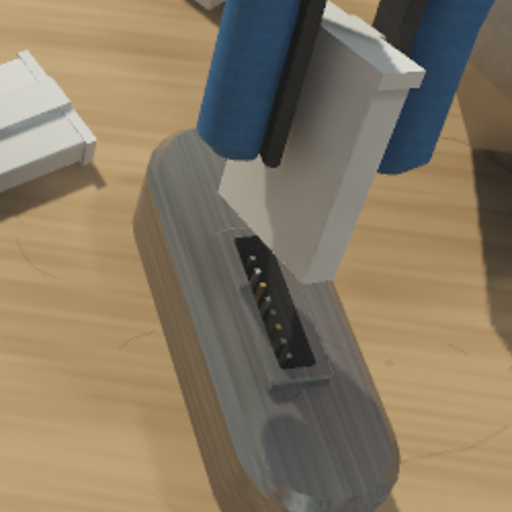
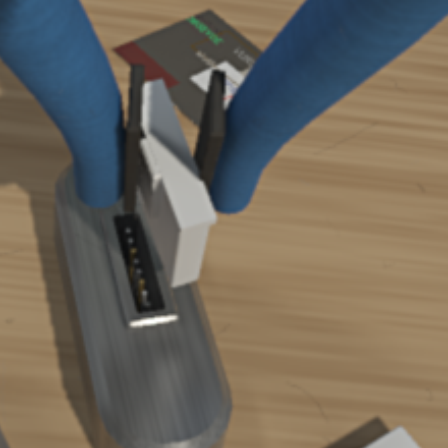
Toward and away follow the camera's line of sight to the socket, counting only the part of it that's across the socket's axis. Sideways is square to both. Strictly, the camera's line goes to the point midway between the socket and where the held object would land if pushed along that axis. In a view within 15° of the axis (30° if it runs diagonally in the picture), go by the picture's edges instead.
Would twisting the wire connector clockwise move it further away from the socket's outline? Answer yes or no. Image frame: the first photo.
No
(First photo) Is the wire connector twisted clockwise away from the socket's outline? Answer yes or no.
No
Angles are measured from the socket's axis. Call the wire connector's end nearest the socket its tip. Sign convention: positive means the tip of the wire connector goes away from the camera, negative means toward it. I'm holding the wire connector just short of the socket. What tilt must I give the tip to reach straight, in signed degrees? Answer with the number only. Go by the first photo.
18
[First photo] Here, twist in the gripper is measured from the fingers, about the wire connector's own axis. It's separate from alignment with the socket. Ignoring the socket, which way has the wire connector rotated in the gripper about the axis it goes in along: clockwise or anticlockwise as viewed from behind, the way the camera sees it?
anticlockwise
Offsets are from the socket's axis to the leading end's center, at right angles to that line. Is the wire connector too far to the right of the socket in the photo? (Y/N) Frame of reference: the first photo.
N
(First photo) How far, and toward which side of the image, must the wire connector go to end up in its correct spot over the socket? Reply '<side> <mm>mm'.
right 4.0mm
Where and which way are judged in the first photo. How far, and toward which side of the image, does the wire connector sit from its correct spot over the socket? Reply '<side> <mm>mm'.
left 4.0mm
